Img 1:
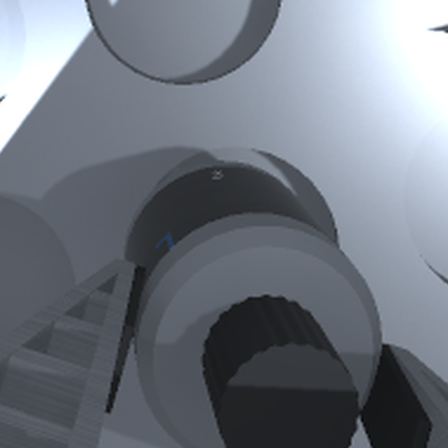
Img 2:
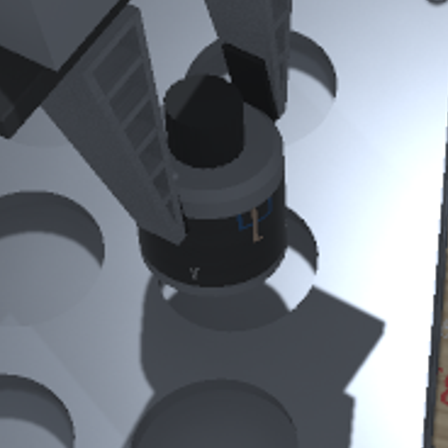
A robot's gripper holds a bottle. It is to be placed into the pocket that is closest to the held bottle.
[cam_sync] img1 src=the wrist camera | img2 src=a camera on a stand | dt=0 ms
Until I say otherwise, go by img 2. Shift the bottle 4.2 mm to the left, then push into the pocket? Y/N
No. That move goes the wrong way. Tilt the bottle's rear end 9° to the left and 7° nearer to the camera, pivoting on its leading end. Move the bottle 4.2 mm to the right. Then guide it straight in.
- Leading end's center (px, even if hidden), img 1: (217, 251)
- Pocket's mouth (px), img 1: (236, 248)
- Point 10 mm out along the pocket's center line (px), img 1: (237, 267)
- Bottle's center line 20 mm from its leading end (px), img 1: (241, 306)
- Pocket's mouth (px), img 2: (237, 262)
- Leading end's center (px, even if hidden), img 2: (214, 247)
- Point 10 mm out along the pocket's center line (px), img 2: (230, 238)
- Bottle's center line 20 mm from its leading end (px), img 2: (209, 186)
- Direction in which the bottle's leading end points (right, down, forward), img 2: [-0.11, 0.58, 0.81]
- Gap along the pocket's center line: 10.2 mm
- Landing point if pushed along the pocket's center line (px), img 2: (221, 272)
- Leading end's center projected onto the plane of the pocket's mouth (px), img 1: (218, 232)
